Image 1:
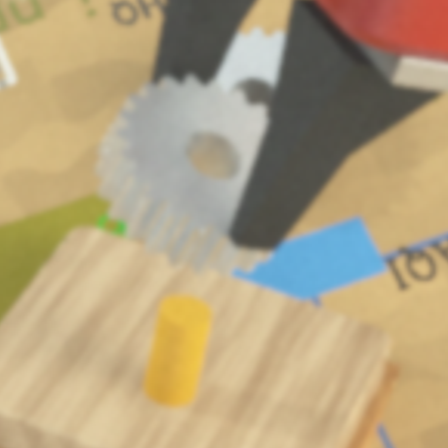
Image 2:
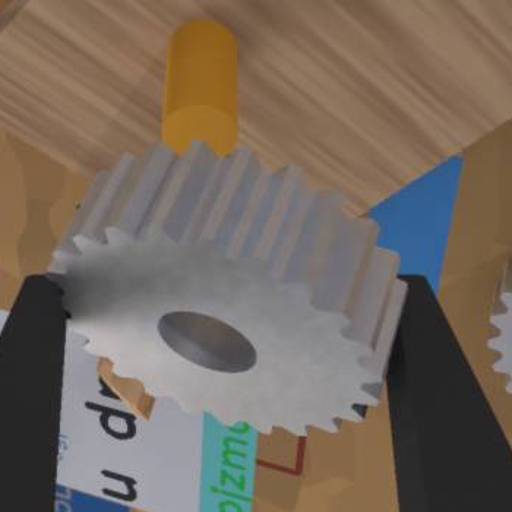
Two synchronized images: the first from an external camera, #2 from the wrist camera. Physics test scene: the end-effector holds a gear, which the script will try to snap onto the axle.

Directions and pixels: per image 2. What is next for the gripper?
Swing the gear's rear end 19 degrees right and 6 degrees closer to the camera, pivoting on its leading end. Move the gear 6.5 mm left and 1.5 mm farther from the camera. Then guide it straight on.

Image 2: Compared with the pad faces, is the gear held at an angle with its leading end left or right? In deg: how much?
Right, 20 degrees

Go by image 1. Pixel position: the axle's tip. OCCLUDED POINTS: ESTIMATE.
(186, 310)

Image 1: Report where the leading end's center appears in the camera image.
(189, 194)

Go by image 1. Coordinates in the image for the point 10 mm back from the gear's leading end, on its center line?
(206, 166)

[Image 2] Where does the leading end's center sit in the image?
(241, 259)

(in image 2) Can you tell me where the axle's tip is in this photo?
(199, 134)

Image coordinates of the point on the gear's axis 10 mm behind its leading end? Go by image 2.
(217, 317)

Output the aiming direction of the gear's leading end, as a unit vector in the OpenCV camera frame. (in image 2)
[0.35, -0.76, 0.56]

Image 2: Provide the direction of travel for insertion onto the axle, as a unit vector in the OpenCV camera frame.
[0.03, -0.74, 0.68]

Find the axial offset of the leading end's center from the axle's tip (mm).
27.7 mm

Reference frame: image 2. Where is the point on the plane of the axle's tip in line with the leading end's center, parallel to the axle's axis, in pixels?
(240, 128)

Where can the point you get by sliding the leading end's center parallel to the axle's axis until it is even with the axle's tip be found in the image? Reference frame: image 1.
(169, 294)

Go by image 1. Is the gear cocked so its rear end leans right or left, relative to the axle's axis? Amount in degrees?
Right, 14 degrees

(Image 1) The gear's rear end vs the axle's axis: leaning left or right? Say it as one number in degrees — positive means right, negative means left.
14
